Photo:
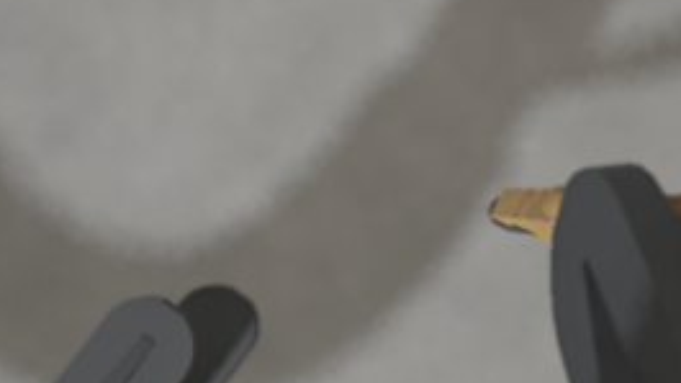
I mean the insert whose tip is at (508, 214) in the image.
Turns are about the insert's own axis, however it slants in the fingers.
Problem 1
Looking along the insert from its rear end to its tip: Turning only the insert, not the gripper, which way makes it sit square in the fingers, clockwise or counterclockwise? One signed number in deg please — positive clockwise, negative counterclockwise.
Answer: -29
